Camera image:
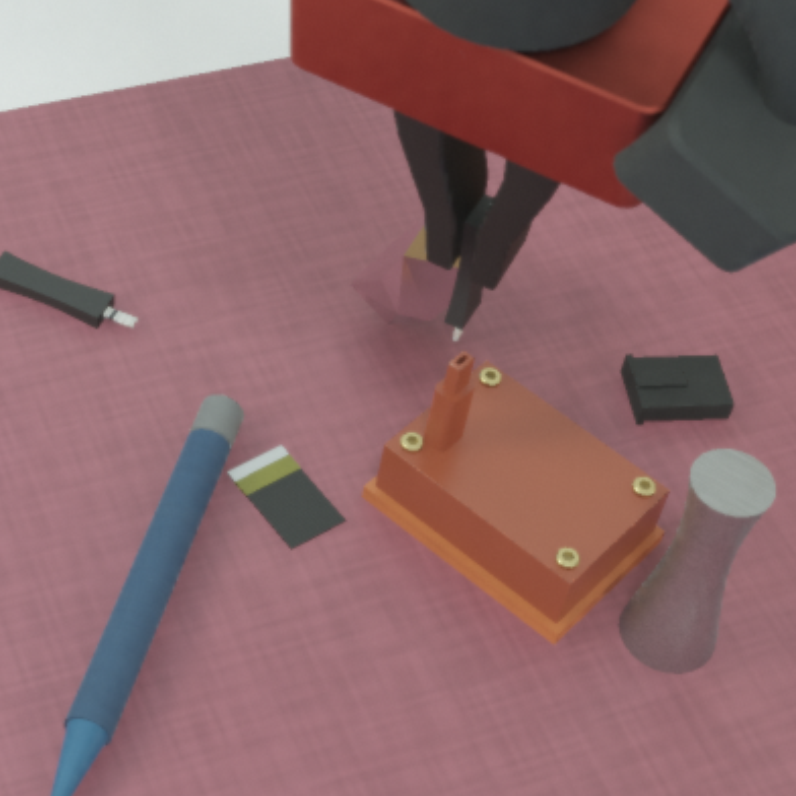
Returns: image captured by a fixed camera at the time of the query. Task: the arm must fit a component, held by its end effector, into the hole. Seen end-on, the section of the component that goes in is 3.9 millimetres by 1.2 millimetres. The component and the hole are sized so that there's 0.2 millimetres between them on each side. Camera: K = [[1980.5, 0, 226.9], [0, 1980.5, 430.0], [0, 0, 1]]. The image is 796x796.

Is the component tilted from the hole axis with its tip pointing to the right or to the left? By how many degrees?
Right, 1°
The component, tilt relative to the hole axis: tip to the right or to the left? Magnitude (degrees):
Right, 1°
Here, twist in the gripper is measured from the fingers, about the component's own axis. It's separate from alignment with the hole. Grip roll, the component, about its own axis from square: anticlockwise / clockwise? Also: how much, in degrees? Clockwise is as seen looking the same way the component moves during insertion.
Unclear from this view: probably between 29° clockwise and 16° anticlockwise. I'd look again from closer, or from another side.
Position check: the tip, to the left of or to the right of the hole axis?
Left
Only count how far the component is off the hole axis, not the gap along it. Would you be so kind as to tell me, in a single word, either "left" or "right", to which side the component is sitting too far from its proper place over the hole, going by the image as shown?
left
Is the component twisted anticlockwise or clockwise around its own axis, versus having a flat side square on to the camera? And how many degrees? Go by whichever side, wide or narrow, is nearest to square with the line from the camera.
Unclear from this view: somewhere between 29° clockwise and 16° anticlockwise. A closer look or another angle would help.
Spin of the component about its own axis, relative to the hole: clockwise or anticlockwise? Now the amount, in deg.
Can't tell exactly from this view: probably between 4° anticlockwise and 49° anticlockwise. I'd look again from closer, or from another side.
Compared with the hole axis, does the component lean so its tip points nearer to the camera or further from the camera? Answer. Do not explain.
Further
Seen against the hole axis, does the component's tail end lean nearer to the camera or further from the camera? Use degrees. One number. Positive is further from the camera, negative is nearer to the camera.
-4
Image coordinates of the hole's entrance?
[462, 359]
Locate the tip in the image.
[457, 336]
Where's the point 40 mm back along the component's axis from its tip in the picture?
[478, 236]
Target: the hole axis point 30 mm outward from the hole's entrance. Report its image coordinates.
[481, 283]
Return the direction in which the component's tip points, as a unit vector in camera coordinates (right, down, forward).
[-0.04, 0.59, 0.81]
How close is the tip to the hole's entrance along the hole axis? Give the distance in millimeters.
9 mm
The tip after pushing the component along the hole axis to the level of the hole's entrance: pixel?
[452, 357]
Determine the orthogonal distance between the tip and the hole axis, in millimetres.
3 mm
